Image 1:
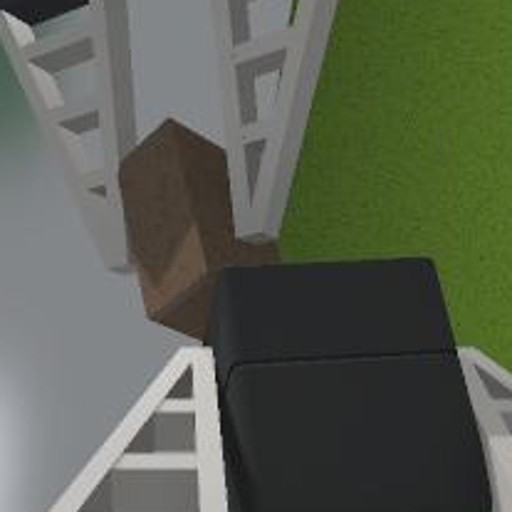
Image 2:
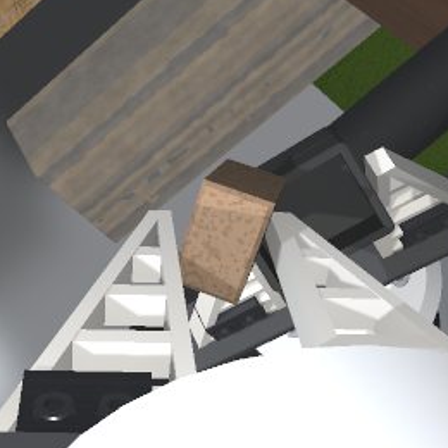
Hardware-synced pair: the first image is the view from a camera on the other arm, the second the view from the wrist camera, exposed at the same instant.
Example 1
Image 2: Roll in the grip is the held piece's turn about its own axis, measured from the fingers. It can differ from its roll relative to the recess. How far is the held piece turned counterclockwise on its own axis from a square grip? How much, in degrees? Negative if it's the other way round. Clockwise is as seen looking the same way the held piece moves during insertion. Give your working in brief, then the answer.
Across its tip, its midline runs from x=217, y=202 to x=266, y=219
Square in the fingers, that would run from x=215, y=209 to x=268, y=212
So it's rolled about 16° clockwise
So: -16
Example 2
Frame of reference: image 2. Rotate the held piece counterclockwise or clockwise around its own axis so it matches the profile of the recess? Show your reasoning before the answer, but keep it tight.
Across its tip, its midline runs from x=217, y=202 to x=266, y=219
Matched to the recess, that would run from x=228, y=188 to x=255, y=232
So it's rolled about 40° counterclockwise
So: clockwise
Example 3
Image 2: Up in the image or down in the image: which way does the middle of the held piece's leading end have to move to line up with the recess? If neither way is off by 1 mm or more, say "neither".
down
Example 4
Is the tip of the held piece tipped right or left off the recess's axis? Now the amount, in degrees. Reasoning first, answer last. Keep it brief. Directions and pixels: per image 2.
Tip at x=241, y=210
30 mm back along its center line: x=220, y=242
If it were straight, that would be at x=238, y=246
The difference has a component of 18.1 px left
At about 6.0 px/mm, that's 18.1 / 6.0 = 3.0 mm
Its tail end leans asin(3.0 / 30) = 6° that way, so its tip points right
So: 6° right
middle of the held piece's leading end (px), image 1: x=224, y=320
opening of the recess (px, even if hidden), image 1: x=311, y=306
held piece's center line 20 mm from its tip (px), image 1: x=197, y=215
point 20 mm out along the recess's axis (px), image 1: x=288, y=189
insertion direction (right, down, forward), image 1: [0.10, 0.88, -0.46]
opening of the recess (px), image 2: x=308, y=220
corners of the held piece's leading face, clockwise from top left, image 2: x=230, y=163, x=281, y=180, x=252, y=257, x=203, y=239
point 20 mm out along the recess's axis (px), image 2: x=315, y=243
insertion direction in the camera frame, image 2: [0.21, -0.26, 0.94]
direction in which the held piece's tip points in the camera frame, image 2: [0.31, -0.24, 0.92]
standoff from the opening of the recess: 4.5 mm
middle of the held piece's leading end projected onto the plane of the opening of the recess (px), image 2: x=242, y=206
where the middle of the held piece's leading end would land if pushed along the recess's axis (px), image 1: x=228, y=347
